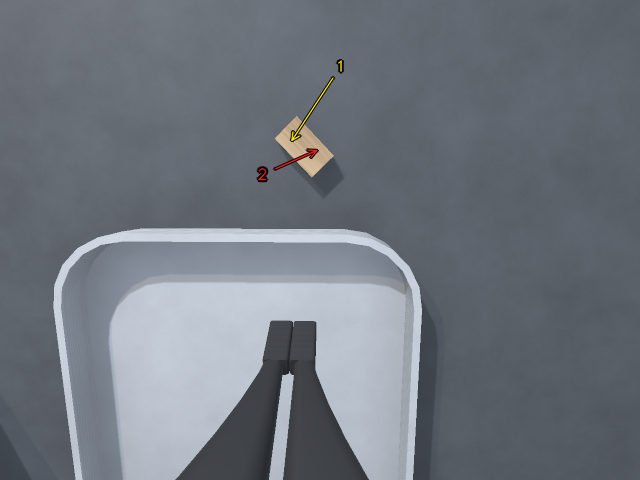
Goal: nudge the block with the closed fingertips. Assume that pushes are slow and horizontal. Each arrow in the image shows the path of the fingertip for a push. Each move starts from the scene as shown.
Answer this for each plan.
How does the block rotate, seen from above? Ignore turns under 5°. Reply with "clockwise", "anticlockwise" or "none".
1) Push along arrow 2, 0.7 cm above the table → anticlockwise
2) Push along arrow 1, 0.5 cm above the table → anticlockwise
